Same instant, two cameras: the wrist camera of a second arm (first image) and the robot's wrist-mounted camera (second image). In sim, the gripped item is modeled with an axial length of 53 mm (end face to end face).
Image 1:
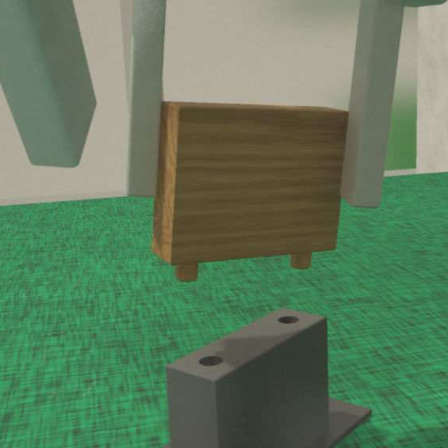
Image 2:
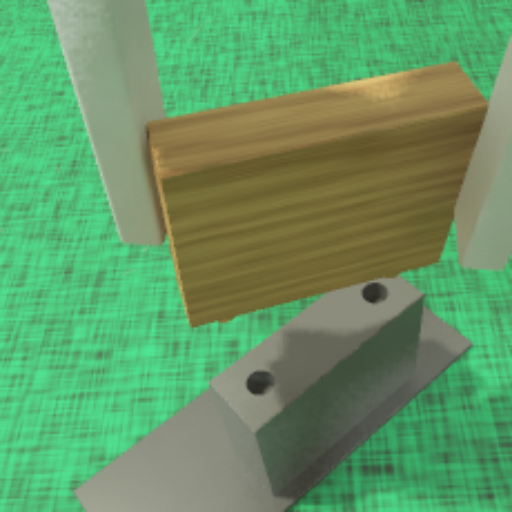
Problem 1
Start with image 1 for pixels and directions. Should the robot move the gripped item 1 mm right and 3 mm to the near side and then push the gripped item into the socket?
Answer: No. That move goes the wrong way. Tilt the gripped item's top 7° left, pivoting on its leading end. Turn it 22° counterclockwise, as seen from its top. Shift the gripped item 1 mm right and 3 mm to the far side. Then slide it straight in.
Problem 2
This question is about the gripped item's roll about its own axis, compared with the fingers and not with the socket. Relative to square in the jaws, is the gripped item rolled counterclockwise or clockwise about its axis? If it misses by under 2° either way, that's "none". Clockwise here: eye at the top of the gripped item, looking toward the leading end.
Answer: Counterclockwise
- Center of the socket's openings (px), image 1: (252, 339)
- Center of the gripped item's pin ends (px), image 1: (245, 272)
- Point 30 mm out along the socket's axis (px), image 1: (248, 252)
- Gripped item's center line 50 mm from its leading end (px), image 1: (258, 117)
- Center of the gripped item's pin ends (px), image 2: (308, 289)
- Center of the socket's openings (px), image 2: (320, 336)
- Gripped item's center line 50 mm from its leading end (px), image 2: (320, 128)
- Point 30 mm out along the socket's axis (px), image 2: (313, 265)
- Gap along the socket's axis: 24 mm
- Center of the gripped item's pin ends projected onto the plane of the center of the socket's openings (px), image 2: (313, 343)
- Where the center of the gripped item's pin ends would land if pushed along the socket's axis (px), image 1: (248, 342)
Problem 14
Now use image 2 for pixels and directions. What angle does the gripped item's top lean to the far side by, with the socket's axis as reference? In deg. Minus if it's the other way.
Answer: -3
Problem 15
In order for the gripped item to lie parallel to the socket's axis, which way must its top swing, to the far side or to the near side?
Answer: Far side
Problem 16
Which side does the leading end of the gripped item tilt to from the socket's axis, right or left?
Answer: Left
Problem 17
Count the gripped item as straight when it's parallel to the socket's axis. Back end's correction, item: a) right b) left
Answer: b
